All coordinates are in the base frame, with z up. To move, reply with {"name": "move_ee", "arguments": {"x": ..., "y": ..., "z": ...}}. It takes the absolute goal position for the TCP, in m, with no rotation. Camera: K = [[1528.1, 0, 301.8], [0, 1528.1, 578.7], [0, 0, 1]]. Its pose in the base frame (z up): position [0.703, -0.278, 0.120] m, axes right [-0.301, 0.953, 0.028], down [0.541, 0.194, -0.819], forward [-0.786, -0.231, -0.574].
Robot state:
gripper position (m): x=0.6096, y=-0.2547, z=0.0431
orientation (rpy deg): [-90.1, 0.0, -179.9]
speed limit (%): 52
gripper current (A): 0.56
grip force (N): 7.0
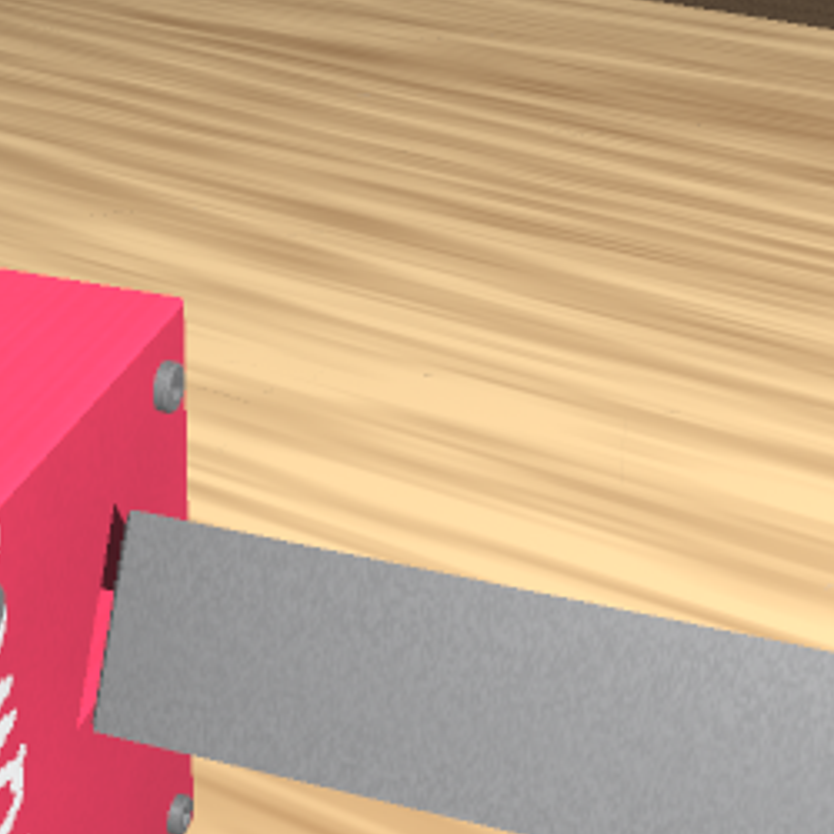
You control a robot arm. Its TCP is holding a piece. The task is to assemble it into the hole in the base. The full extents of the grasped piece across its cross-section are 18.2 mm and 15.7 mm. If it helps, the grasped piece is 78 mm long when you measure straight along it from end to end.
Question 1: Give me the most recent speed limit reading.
52%

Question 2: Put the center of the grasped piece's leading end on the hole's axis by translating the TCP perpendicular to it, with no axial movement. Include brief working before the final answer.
Now at x=0.6096, y=-0.2547, z=0.0431
Move by x=0.0000, y=0.0000, z=0.0001
x: 0.6096 + 0.0000 = 0.6096
y: -0.2547 + 0.0000 = -0.2547
z: 0.0431 + 0.0001 = 0.0432
Answer: {"name": "move_ee", "arguments": {"x": 0.6096, "y": -0.2547, "z": 0.0432}}
